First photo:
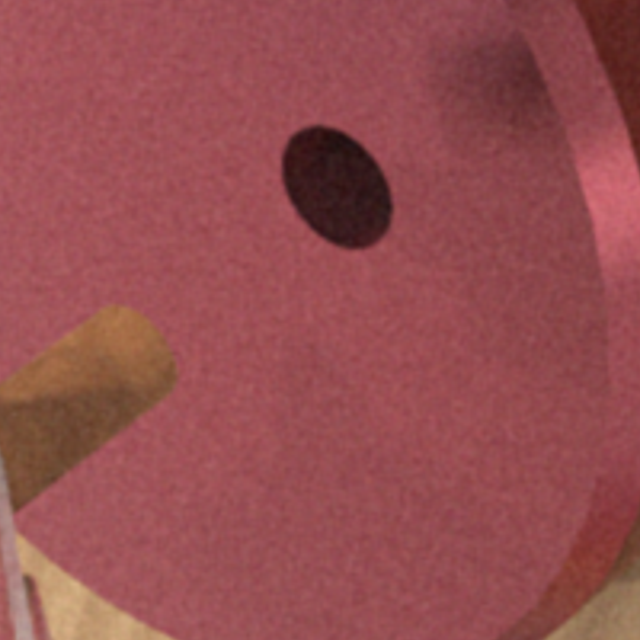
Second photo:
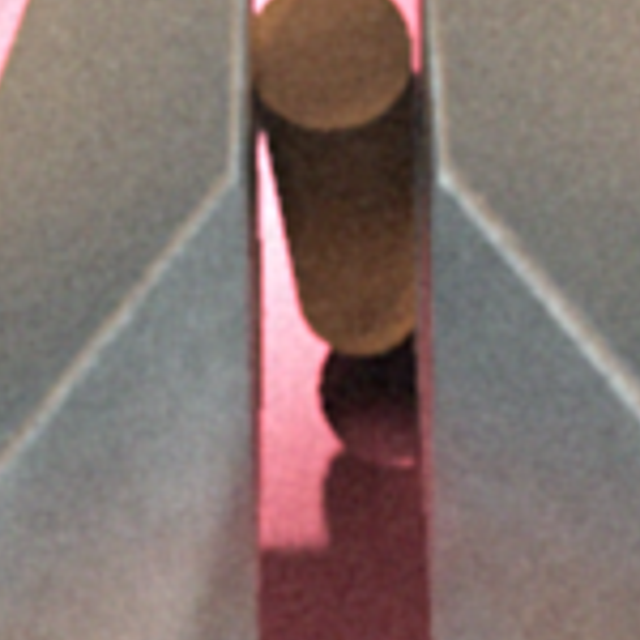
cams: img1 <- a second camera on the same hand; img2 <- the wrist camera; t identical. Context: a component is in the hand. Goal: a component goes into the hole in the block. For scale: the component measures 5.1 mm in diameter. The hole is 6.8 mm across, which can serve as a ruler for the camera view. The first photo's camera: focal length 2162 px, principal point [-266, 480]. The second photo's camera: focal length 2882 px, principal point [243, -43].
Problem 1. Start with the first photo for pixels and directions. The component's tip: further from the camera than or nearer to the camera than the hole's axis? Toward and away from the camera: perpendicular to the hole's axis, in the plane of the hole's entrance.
further
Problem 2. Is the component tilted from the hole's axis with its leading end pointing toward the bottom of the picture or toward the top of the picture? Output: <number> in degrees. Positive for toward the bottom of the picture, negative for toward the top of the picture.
-2
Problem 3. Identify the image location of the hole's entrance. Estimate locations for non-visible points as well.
[335, 188]
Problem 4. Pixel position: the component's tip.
[135, 351]
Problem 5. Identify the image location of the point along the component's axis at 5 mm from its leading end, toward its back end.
[61, 407]
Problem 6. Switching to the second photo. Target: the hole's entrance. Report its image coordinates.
[394, 388]
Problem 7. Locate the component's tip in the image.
[359, 290]
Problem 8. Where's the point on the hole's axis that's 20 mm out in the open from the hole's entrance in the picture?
[401, 262]
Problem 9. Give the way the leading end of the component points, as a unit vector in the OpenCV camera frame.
[0.07, 0.37, 0.92]
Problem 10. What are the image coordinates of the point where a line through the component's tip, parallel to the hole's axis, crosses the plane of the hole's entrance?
[359, 377]
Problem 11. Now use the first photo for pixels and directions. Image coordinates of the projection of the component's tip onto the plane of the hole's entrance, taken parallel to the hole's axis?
[332, 214]
